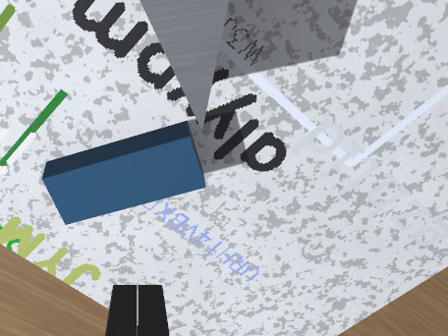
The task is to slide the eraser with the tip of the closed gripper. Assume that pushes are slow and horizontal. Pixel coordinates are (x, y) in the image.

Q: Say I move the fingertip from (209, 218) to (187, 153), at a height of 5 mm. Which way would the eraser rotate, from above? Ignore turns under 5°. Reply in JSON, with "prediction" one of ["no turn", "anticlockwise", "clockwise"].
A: {"prediction": "anticlockwise"}
